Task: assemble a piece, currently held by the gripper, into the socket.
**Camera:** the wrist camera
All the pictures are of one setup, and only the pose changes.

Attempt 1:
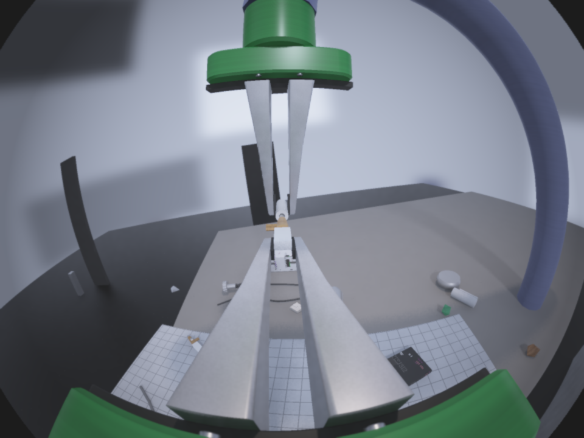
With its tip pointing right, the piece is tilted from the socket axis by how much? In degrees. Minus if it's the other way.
0
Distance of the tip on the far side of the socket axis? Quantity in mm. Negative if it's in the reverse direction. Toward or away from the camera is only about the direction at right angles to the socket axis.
0.0
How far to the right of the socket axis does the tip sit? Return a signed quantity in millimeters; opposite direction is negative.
0.0
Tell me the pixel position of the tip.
x=282, y=218
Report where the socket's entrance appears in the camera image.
x=281, y=216

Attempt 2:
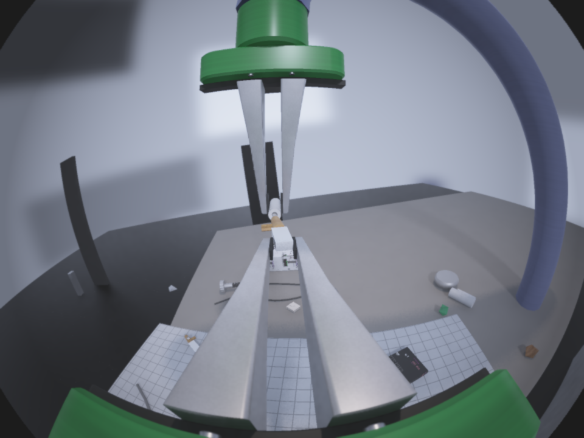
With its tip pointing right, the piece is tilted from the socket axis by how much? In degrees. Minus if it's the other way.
-9
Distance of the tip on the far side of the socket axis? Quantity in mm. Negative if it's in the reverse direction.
-0.1
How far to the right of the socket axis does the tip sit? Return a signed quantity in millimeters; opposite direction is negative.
0.1
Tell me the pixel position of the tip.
x=274, y=217
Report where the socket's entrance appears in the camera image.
x=274, y=214

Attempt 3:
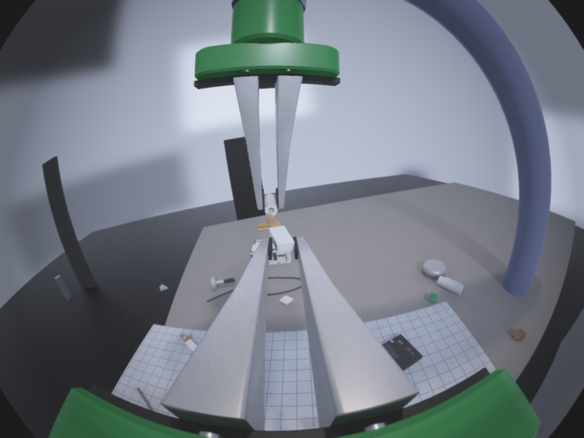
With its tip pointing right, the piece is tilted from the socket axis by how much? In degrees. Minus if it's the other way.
-11
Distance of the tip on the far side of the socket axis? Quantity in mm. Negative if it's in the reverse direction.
-0.5
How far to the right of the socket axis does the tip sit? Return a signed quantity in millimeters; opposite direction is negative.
-3.2
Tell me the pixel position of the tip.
x=268, y=215
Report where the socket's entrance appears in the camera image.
x=271, y=210

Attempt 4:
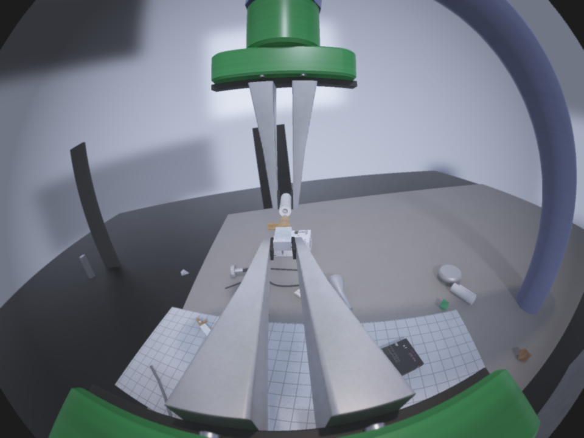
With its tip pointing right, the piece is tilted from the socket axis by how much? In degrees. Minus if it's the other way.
1
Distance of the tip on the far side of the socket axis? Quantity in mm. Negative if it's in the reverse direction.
-2.3
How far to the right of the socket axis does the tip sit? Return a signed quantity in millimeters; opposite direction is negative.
0.5
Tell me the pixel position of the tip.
x=285, y=217
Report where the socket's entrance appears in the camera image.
x=285, y=211

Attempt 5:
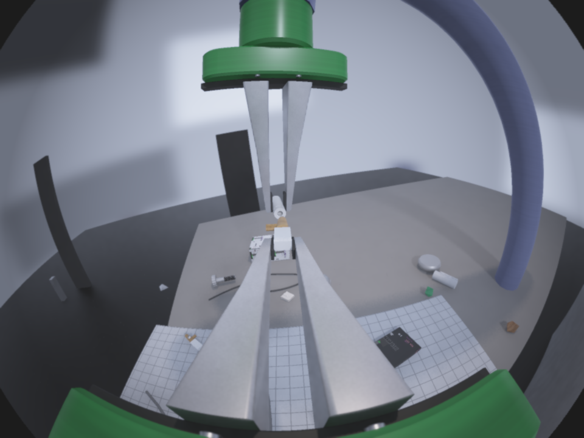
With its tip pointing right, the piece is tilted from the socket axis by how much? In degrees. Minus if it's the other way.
6
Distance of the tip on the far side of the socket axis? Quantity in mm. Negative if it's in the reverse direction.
-1.3
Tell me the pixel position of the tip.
x=282, y=218
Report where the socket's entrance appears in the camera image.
x=280, y=213

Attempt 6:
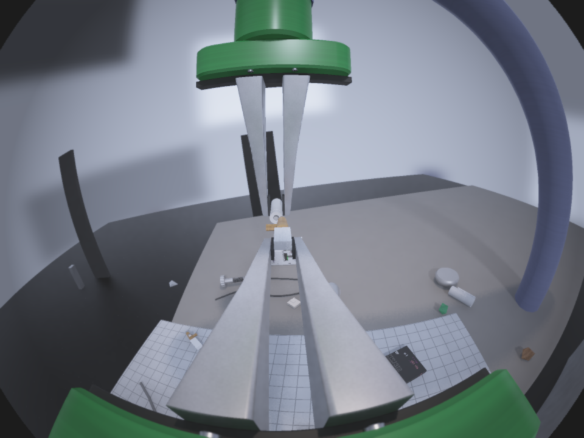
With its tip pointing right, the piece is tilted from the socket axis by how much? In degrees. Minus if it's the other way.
0
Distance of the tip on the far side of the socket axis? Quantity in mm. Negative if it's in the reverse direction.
0.2
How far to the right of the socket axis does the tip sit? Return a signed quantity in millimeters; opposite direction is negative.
5.2
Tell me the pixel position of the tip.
x=282, y=218
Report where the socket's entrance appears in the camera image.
x=276, y=218

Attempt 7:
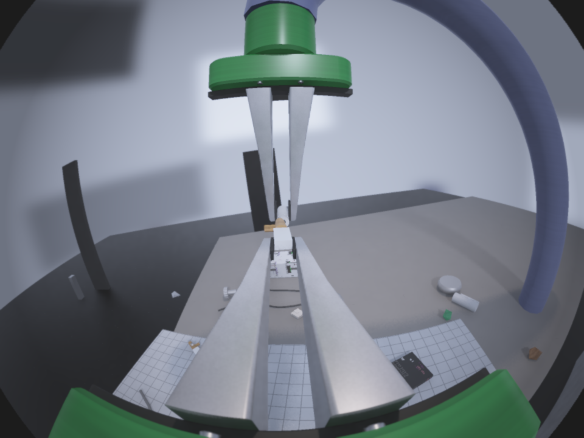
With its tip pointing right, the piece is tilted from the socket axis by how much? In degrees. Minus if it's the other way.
-3
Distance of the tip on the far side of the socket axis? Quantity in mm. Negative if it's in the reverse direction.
-4.4
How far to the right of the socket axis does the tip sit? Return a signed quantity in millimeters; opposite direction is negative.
-3.0
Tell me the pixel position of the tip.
x=279, y=219
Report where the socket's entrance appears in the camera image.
x=282, y=222

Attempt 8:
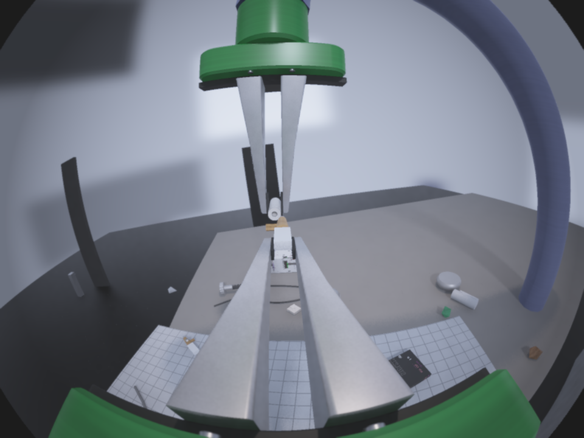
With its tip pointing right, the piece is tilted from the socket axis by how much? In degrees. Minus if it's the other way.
0
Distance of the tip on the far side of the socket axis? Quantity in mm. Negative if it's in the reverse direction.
2.7
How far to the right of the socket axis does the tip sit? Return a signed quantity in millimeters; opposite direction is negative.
6.8
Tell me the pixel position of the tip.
x=282, y=218
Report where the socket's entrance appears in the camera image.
x=274, y=214
